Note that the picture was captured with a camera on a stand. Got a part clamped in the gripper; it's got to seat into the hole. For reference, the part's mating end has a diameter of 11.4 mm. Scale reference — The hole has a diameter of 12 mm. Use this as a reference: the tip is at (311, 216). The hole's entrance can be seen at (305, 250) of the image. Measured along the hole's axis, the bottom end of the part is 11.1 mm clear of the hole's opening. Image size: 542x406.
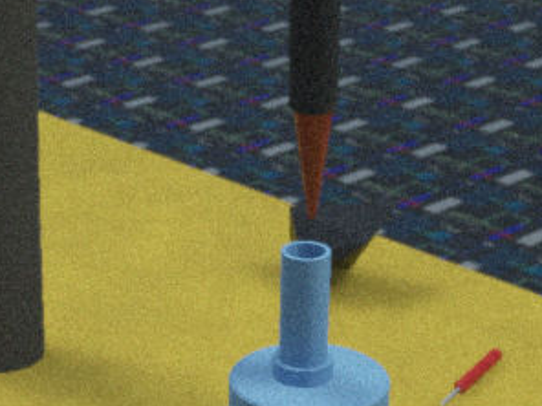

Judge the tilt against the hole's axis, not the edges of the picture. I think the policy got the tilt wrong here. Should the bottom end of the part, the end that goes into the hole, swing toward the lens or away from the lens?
toward
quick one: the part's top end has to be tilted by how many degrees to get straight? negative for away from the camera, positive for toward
-4°
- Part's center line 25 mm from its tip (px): (312, 138)
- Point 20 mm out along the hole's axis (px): (307, 187)
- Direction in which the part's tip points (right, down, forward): [0.04, 0.87, 0.49]
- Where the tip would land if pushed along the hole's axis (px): (310, 251)
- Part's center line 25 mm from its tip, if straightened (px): (313, 136)
